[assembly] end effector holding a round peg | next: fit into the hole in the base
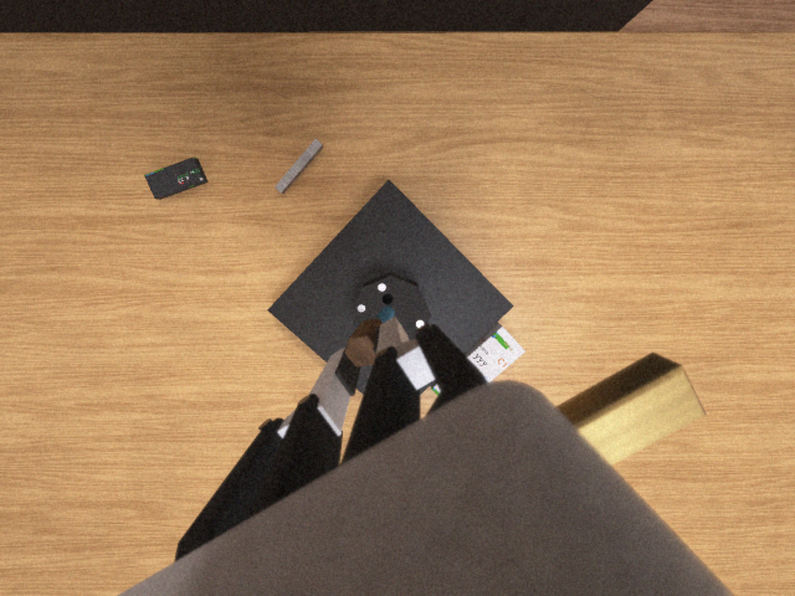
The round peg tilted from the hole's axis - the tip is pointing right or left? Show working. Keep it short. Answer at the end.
Tip at (387, 312)
50 mm back along its center line: (367, 342)
If it were straight, that would be at (386, 336)
The difference has a component of 19.5 px left
At about 2.18 px/mm, that's 19.5 / 2.18 = 8.9 mm
Its back end leans asin(8.9 / 50) = 10° that way, so its tip points right
=> Right
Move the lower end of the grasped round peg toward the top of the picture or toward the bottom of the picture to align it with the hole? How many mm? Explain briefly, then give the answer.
Tip at (387, 312), hole at (387, 299)
Gap along the axis ≈ 52.2 mm
Pushed straight in, it lands at (388, 296)
Its miss has a component of 2.7 px toward the top of the picture
Scale that way ≈ 1.3 px/mm
Offset = 2.7 / 1.3 = 2.1 mm
=> 2.1 mm down
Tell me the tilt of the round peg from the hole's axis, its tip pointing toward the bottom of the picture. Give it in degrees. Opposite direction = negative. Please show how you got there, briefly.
Tip at (387, 312)
50 mm back along its center line: (367, 342)
If it were straight, that would be at (386, 336)
The difference has a component of 6.1 px toward the bottom of the picture
At about 2.09 px/mm, that's 6.1 / 2.09 = 2.9 mm
Its back end leans asin(2.9 / 50) = 3° that way, so its tip points toward the top of the picture
=> -3
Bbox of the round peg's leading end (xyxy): [381, 305, 394, 318]
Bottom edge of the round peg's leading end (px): (387, 318)
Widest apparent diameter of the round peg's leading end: 13 px
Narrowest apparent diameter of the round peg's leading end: 12 px
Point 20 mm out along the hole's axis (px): (387, 304)
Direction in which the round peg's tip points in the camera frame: [0.16, -0.24, 0.96]
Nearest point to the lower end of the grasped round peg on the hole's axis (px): (386, 315)
